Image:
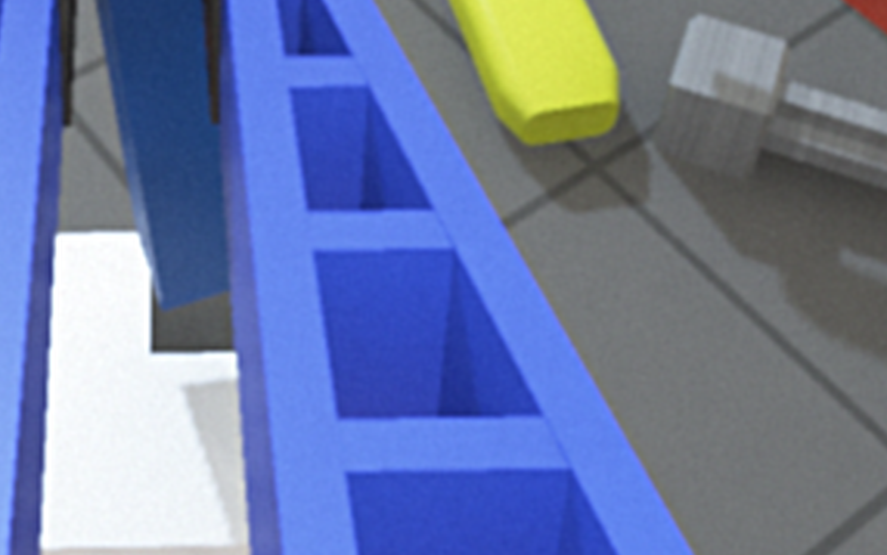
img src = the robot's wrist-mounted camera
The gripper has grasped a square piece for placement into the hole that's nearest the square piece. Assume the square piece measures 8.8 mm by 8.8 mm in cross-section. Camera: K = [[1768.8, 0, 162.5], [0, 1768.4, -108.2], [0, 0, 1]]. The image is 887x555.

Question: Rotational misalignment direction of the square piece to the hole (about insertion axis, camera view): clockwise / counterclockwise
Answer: counterclockwise

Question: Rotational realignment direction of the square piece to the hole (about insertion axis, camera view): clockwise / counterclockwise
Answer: clockwise

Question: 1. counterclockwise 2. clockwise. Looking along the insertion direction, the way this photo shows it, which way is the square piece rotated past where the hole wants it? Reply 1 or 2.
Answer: 1

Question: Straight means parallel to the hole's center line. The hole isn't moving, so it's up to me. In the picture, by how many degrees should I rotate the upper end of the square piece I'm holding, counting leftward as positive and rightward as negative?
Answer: -5.4°

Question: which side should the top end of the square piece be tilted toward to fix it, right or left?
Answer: right

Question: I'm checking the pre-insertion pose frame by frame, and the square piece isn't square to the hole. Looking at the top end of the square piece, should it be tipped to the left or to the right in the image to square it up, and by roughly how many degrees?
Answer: To the right, about 5.4°
